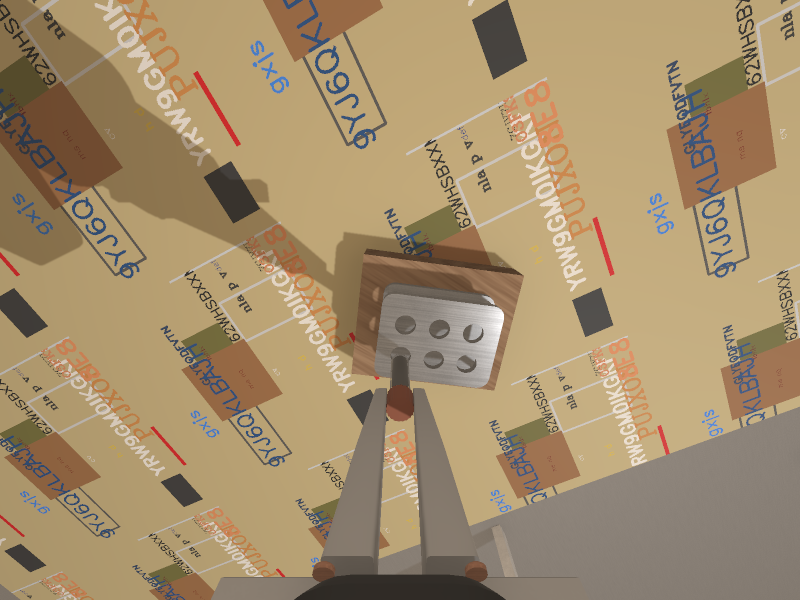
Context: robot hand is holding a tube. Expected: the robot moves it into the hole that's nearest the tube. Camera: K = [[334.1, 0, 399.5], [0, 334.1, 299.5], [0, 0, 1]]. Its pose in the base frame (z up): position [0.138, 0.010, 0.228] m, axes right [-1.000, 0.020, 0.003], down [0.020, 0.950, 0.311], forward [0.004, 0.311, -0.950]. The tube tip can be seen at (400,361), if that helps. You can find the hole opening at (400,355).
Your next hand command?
It's lined up and straight, so push it straight in.

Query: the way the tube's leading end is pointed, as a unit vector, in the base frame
[0.00, 0.00, -1.00]

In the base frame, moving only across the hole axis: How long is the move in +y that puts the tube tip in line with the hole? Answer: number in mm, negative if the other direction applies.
0
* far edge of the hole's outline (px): (400,364)
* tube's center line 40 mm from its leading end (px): (400,401)
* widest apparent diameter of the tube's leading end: 16 px
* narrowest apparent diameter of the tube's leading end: 14 px
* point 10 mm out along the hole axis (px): (400,364)
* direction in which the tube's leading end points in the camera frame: [0.00, -0.31, 0.95]
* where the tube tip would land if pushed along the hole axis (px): (400,355)
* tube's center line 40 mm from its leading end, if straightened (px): (400,401)
